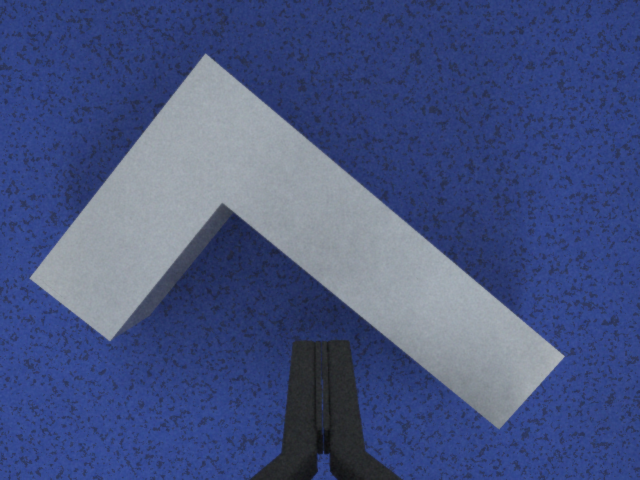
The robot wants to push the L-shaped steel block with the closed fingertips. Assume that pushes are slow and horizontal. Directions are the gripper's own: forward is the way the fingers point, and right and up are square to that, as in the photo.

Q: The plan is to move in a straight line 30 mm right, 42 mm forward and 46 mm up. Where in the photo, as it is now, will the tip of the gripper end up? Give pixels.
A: (418, 154)

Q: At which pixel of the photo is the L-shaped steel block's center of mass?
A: (295, 242)

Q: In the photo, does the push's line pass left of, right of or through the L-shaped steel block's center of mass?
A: Right of it

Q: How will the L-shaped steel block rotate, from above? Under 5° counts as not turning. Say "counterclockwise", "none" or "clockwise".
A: counterclockwise
